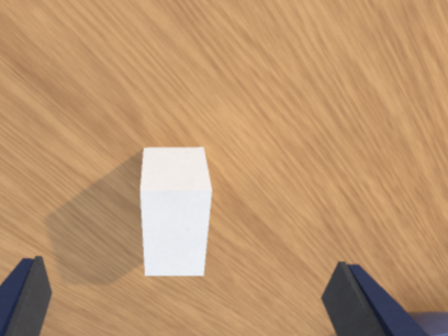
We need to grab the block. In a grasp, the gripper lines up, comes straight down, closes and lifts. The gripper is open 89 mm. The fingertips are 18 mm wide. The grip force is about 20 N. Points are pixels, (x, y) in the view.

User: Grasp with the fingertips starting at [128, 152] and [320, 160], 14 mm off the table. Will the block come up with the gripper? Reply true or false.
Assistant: false
